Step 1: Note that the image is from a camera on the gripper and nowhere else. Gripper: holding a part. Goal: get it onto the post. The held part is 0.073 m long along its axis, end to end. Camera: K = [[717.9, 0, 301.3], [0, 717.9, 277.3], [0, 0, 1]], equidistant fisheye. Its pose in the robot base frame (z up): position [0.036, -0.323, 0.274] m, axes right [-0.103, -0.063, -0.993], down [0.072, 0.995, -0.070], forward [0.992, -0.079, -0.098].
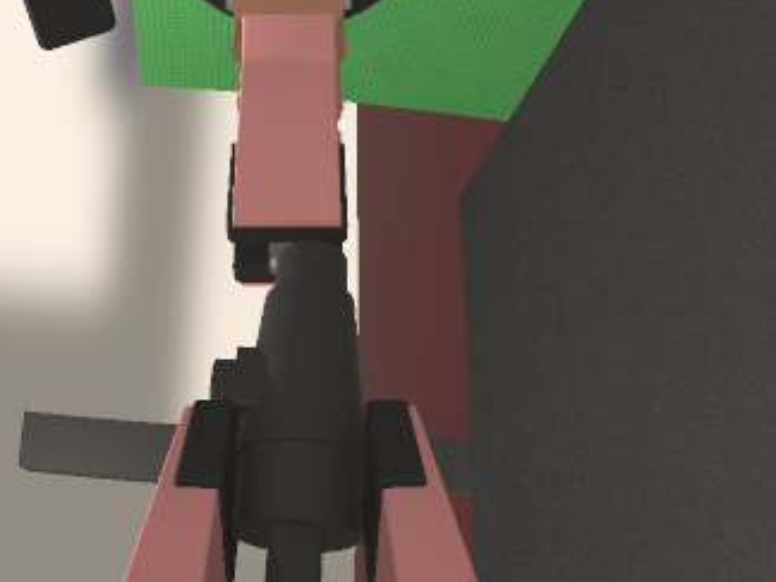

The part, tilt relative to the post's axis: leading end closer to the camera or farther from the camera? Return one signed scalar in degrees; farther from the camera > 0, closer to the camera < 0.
-0.9
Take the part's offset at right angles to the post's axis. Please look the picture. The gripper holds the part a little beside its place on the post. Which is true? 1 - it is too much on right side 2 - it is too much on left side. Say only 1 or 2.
1
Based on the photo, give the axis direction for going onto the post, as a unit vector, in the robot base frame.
[0.54, -0.84, 0.00]
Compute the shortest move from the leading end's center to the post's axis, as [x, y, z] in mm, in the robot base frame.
[6.7, 4.3, 4.1]
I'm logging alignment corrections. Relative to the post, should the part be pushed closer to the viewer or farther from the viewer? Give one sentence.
It should be pushed farther from the viewer.
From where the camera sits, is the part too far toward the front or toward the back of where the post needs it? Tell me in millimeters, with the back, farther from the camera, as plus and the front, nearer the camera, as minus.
-7.4 mm
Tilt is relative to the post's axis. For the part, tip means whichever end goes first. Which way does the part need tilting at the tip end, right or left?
Left
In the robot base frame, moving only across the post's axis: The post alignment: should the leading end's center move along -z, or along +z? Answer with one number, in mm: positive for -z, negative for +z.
-4.1
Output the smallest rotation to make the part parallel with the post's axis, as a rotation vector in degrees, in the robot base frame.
[-3, -2, 1]
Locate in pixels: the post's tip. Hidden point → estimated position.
(288, 272)
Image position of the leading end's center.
(312, 262)
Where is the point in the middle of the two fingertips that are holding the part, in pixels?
(300, 460)
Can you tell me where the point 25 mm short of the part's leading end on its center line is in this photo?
(306, 369)
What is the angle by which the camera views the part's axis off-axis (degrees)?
52.5
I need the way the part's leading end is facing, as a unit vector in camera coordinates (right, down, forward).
[0.05, -0.81, 0.59]
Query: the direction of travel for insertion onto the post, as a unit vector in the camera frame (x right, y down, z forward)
[0.00, -0.80, 0.60]
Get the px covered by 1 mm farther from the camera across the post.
2.8
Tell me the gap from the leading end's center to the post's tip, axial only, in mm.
2.9
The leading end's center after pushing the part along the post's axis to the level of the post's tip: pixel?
(312, 250)
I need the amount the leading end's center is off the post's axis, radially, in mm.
8.9
